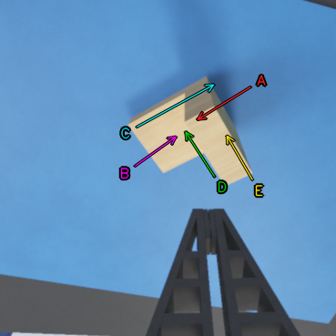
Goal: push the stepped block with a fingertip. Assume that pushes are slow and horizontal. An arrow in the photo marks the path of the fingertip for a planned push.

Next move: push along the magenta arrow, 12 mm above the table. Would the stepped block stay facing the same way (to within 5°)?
Yes.
